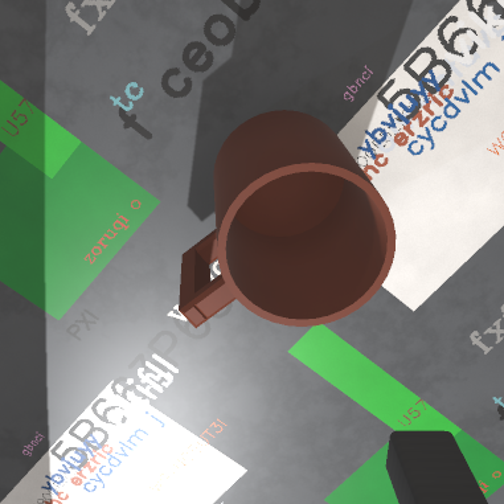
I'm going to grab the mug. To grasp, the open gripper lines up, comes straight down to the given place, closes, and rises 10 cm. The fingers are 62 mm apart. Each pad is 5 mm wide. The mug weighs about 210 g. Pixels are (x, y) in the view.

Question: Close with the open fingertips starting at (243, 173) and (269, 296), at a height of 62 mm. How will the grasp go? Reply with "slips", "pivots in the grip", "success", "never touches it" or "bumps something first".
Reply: bumps something first
